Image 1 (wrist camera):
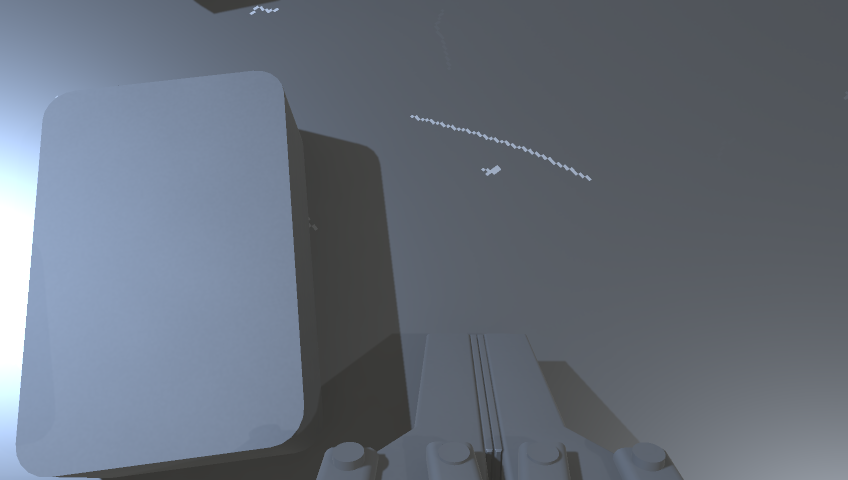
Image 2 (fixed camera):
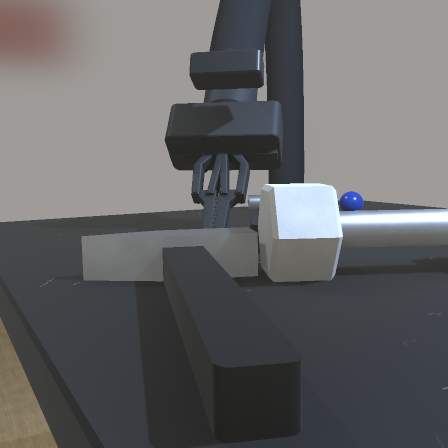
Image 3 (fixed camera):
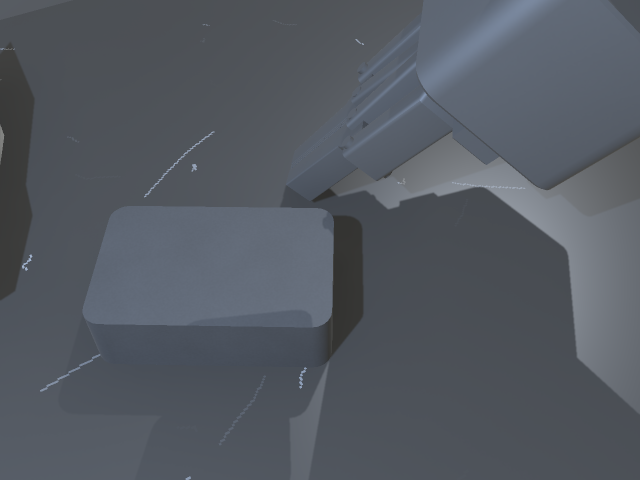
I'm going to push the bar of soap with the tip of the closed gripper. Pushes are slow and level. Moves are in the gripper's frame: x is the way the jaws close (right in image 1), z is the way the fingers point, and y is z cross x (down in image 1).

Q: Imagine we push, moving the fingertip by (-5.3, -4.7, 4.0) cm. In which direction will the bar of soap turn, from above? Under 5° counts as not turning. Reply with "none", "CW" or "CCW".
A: CCW

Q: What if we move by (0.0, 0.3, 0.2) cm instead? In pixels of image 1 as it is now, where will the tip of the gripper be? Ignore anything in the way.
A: (475, 366)

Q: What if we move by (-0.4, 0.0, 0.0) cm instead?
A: (457, 361)
